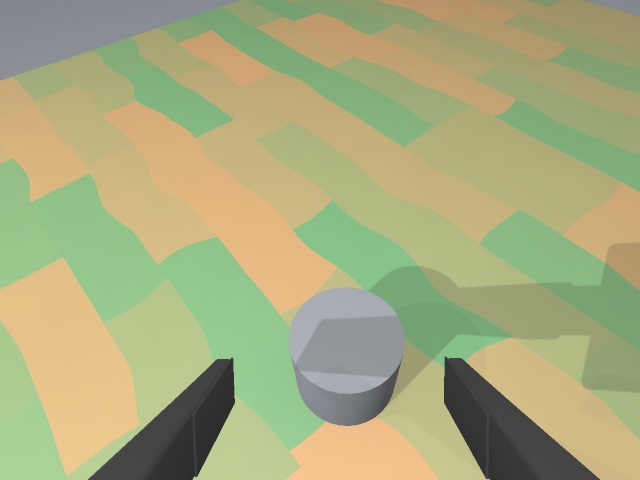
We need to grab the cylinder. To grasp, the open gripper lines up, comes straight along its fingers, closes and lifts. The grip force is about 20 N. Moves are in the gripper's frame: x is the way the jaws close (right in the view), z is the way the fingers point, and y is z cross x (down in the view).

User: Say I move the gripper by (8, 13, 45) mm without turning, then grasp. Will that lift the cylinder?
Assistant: Yes
